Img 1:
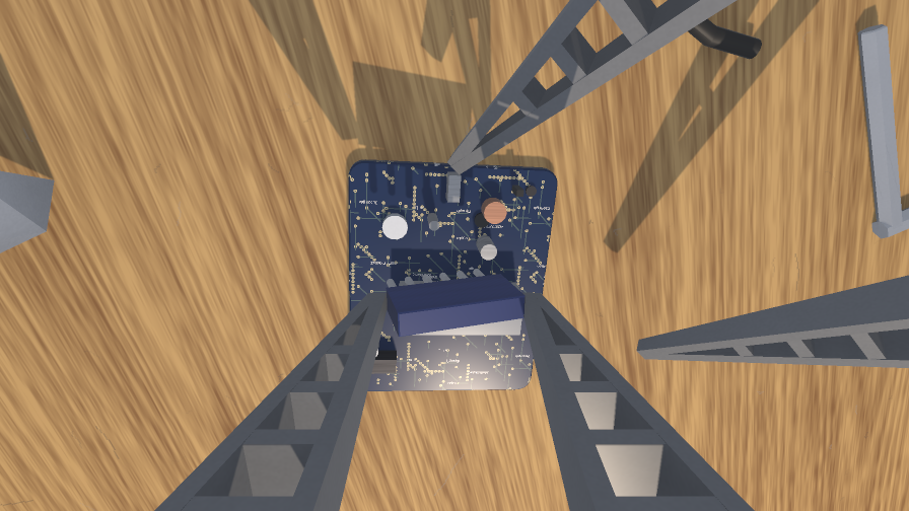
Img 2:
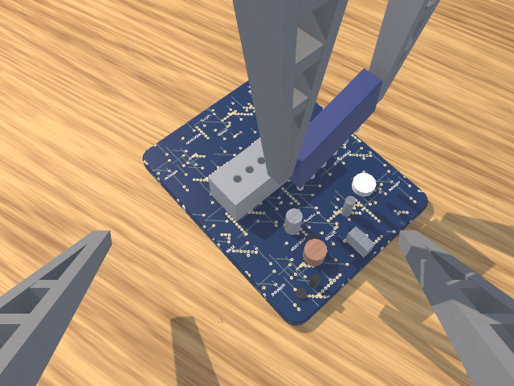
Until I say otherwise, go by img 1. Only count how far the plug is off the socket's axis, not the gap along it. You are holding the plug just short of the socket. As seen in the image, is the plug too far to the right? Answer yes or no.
No

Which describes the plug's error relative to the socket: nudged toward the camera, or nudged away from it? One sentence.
It's nudged toward the camera.

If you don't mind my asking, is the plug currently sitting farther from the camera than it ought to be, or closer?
closer

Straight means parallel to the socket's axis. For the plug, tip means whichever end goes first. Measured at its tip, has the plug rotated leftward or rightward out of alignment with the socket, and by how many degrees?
Leftward, 11°

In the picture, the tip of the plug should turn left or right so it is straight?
right

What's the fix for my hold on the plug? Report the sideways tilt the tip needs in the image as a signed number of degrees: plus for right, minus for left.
11°

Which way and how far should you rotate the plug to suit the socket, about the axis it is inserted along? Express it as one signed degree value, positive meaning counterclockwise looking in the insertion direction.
-4°

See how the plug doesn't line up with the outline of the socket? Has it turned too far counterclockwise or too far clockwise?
counterclockwise

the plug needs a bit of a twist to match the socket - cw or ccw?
cw
